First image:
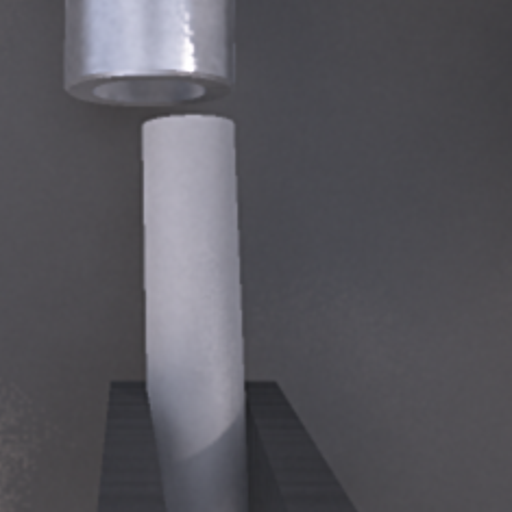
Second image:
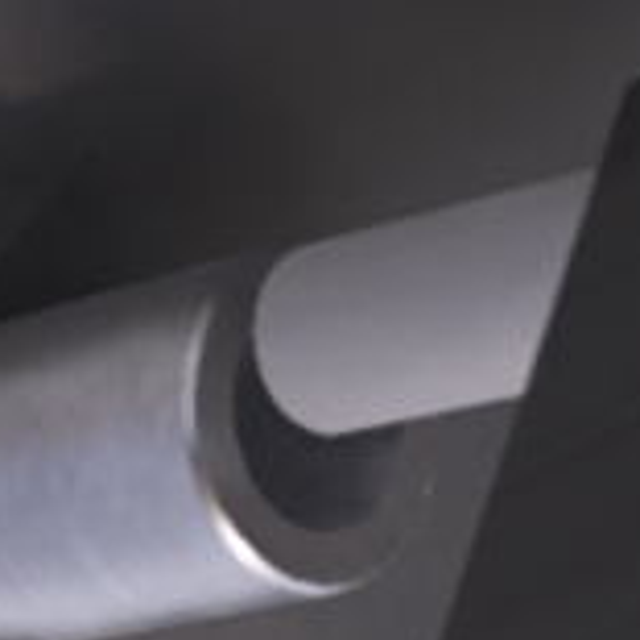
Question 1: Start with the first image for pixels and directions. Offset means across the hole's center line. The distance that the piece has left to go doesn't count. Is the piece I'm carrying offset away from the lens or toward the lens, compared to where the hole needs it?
It's offset away from the lens.

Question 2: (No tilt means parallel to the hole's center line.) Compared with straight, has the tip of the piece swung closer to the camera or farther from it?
farther

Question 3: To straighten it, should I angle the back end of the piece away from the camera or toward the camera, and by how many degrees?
Away from the camera, 2 degrees

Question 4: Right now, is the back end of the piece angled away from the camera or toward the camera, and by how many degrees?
Toward the camera, 2 degrees

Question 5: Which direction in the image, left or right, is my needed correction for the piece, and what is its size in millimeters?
Left, 3.9 mm

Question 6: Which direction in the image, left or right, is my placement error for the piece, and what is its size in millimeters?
Right, 3.9 mm

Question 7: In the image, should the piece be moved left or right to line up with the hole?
Left
